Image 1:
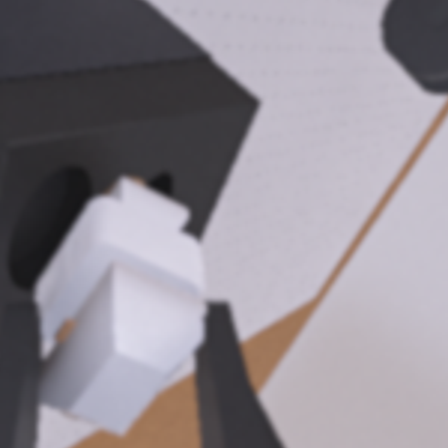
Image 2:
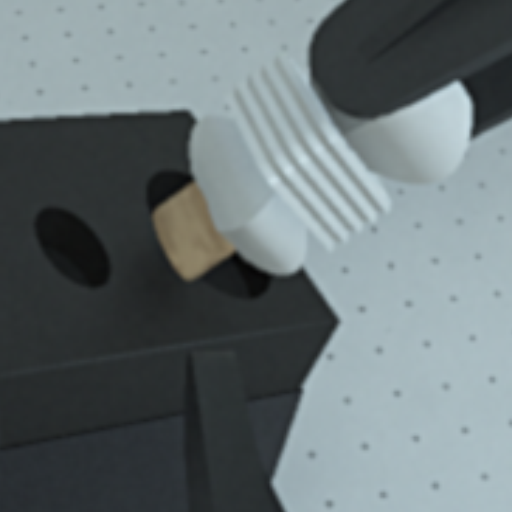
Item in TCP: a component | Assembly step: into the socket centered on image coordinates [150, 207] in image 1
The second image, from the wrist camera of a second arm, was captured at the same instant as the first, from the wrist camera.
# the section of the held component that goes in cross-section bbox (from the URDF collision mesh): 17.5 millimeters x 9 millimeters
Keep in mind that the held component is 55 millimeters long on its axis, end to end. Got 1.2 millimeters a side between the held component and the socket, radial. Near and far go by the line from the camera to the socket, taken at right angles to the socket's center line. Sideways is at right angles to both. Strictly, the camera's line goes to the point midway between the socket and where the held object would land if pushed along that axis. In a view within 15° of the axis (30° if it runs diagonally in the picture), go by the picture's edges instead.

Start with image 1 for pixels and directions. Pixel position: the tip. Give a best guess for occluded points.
[116, 209]
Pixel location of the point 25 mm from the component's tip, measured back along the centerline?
[117, 280]
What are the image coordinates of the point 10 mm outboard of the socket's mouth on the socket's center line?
[176, 235]
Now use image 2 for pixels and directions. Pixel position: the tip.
[171, 245]
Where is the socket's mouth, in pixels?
[72, 246]
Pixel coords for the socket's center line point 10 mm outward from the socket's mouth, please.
[87, 201]
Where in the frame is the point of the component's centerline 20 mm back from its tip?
[267, 177]
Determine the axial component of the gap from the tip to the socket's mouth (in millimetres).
4.2 mm
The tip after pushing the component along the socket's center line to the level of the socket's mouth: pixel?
[164, 263]
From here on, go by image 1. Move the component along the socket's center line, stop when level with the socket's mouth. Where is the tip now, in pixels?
[105, 197]
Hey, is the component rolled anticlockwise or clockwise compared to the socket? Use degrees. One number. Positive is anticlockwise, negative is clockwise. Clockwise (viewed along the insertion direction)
-17
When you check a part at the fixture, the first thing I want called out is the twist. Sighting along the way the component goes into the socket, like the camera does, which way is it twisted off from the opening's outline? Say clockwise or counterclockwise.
clockwise
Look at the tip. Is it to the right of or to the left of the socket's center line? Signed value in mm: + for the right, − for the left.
-5.6
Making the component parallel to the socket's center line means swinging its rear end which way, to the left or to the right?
Right
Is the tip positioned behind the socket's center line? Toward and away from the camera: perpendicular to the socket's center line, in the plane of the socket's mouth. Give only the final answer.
No
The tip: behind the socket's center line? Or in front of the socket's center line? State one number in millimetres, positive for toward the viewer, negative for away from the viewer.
+15.1
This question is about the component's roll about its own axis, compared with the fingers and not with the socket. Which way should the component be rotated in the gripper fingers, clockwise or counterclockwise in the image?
Counterclockwise
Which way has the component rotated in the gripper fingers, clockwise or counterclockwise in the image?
Clockwise
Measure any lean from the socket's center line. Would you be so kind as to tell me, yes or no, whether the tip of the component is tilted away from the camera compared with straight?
Yes
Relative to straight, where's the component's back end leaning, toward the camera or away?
It's leaning toward the camera.
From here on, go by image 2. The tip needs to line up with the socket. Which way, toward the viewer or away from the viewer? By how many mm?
Toward, 4.5 mm
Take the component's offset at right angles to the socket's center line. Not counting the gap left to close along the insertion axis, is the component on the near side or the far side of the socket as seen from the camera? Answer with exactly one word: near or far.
far
